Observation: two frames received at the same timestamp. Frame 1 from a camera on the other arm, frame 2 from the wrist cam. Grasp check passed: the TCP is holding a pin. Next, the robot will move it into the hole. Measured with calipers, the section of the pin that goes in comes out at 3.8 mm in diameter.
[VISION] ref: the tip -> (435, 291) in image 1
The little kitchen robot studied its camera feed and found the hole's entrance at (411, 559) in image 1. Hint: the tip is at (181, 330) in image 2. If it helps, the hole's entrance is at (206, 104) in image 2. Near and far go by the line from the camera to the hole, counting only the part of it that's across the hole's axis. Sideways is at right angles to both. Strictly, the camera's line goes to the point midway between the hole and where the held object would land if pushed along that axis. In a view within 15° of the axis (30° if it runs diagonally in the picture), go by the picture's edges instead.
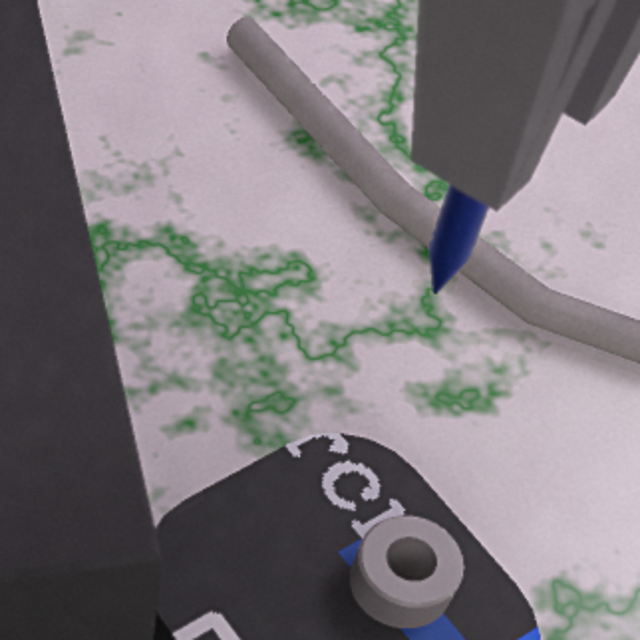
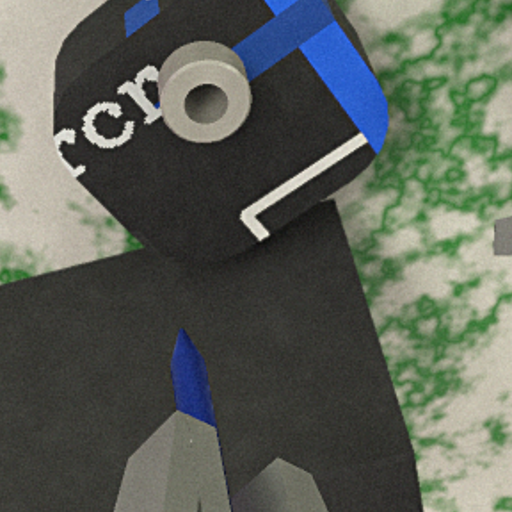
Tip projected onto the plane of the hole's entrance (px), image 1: (356, 508)
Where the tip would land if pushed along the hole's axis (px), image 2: (160, 147)
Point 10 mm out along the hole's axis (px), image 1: (432, 513)
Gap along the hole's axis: 38 mm
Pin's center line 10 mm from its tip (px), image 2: (192, 393)
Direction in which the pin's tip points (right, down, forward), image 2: [-0.12, -0.70, 0.70]
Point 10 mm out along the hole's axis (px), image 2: (213, 144)
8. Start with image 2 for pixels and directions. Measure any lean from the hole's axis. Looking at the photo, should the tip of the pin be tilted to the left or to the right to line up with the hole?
To the right.
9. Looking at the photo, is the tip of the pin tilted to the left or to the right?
To the left.
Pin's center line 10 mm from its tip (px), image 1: (462, 214)
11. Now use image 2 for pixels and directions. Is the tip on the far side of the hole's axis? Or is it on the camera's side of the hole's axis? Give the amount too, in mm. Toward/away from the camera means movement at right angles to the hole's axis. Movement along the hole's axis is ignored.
Far side, 5 mm
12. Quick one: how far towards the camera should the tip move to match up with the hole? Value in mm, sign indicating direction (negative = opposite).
5
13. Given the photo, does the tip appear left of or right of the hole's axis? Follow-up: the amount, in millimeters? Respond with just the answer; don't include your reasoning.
Left, 7 mm
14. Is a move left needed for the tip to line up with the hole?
No
